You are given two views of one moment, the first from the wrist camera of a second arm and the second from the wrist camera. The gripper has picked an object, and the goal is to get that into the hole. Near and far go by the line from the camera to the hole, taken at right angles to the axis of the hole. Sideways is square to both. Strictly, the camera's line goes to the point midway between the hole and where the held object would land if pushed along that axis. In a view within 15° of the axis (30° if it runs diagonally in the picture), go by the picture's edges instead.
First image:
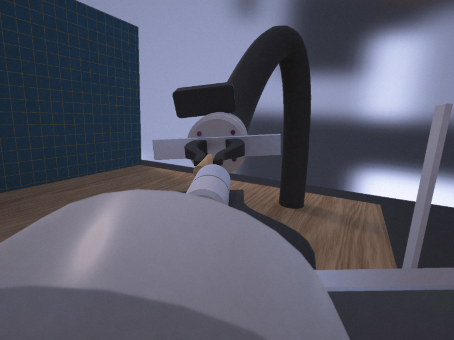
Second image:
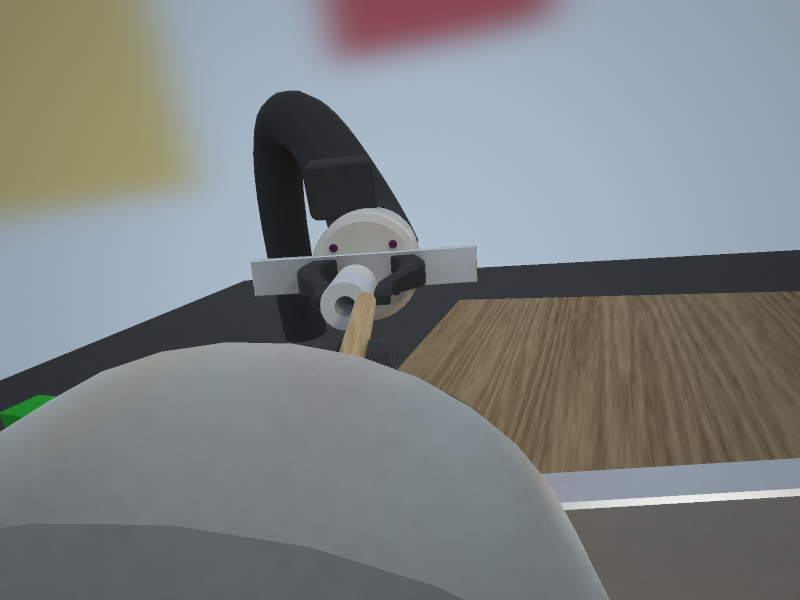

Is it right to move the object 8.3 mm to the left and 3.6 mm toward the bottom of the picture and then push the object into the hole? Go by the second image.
Not yet. Tilt the object's rear end 5° toward the top of the picture, pivoting on its tip. Then make that move, and push it straight in.
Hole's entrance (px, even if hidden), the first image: (213,181)
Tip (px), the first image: (199,172)
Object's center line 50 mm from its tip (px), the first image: (209,159)
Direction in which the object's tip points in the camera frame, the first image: [-0.04, 0.18, -0.98]
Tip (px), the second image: (365,302)
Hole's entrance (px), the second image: (345,306)
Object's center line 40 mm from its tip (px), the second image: (354,347)
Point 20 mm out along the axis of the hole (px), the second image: (338,321)
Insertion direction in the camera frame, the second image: [-0.01, -0.23, 0.97]
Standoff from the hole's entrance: 8.0 mm
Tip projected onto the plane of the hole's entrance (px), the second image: (367,297)
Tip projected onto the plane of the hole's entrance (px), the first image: (197,176)
